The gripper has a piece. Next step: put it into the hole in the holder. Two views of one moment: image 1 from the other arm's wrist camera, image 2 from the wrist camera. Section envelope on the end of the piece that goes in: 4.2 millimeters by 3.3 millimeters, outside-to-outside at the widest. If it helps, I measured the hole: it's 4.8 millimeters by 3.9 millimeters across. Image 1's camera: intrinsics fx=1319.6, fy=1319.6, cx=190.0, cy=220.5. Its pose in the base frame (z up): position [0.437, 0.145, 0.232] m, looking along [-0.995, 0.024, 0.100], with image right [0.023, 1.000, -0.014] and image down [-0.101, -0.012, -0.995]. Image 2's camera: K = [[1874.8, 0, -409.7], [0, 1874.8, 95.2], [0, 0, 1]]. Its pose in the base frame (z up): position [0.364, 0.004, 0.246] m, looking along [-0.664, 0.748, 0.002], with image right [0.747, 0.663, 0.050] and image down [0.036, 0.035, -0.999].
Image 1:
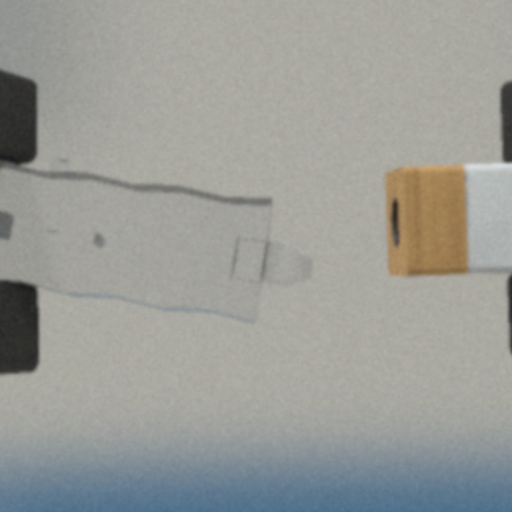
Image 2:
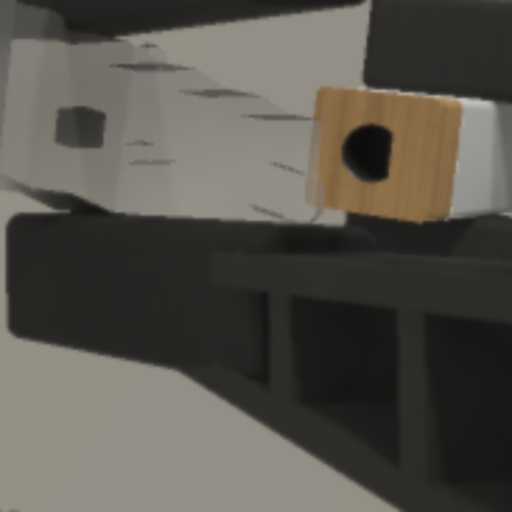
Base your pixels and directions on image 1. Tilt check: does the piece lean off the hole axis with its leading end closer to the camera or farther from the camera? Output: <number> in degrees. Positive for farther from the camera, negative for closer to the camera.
-8
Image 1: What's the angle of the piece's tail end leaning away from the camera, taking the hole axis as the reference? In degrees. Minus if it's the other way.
8
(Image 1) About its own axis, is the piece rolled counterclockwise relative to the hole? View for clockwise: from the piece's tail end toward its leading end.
yes
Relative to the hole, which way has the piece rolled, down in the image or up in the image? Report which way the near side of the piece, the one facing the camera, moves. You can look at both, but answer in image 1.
up
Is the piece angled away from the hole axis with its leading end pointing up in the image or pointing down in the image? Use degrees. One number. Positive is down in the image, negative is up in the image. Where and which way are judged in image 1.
10
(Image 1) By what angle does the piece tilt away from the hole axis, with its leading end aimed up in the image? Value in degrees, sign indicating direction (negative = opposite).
-10
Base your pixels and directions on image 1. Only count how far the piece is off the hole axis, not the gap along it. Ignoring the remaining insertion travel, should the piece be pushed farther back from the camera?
No.
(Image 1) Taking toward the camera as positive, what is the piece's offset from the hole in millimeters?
-1.0 mm
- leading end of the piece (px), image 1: (311, 269)
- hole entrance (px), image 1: (395, 222)
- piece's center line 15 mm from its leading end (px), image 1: (163, 247)
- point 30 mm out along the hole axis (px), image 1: (91, 232)
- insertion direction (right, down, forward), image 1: [1.00, -0.03, 0.03]
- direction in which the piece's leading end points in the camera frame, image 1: [0.98, 0.14, -0.12]
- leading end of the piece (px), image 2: (316, 204)
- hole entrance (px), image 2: (371, 153)
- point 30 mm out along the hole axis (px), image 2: (227, 156)
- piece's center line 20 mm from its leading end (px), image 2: (188, 160)
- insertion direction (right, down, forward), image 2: [0.66, 0.02, 0.75]
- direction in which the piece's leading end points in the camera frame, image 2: [0.74, 0.21, 0.65]
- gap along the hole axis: 8.3 mm
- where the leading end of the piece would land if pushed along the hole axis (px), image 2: (353, 201)
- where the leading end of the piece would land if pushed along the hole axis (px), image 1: (395, 266)
